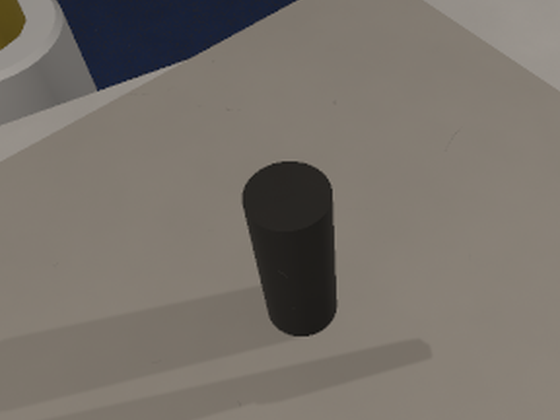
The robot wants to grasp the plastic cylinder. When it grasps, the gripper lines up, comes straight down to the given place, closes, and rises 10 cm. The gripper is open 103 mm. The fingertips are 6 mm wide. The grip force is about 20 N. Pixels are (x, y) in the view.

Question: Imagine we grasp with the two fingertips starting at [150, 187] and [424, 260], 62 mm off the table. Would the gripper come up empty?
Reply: No.
